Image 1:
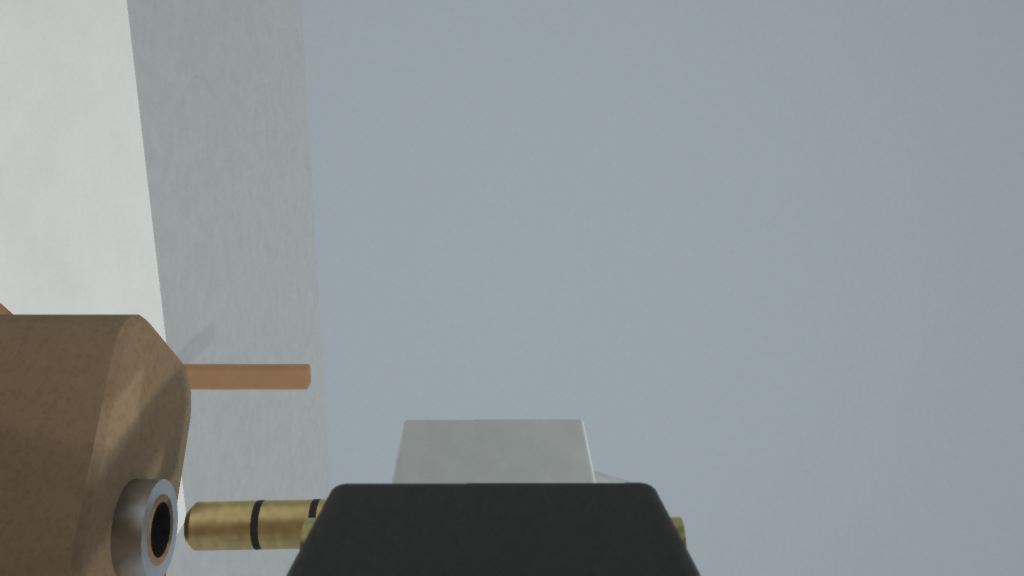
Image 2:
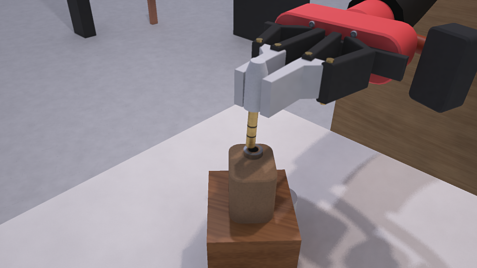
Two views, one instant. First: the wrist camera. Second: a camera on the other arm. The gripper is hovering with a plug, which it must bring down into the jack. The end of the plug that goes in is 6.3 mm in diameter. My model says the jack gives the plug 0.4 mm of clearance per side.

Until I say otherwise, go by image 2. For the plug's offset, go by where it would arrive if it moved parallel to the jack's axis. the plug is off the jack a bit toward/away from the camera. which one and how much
toward, 1.1 mm
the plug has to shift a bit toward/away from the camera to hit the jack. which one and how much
away, 1.1 mm
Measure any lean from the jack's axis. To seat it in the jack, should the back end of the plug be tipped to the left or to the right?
left
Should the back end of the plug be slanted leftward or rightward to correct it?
It should be slanted leftward.
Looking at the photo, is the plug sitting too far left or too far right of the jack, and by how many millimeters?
Too far left, 2.1 mm
